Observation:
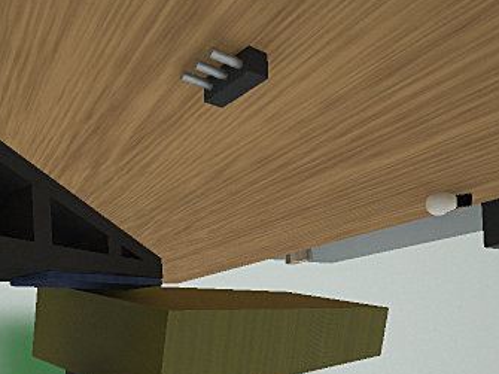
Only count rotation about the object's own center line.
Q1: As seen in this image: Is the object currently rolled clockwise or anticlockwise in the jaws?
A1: clockwise
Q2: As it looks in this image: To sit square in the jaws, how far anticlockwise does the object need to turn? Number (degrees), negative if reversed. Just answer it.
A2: +13
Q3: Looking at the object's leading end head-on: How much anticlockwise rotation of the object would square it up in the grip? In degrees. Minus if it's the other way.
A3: -13
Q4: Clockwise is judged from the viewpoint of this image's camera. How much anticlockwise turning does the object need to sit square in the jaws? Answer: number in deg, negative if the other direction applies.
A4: +13
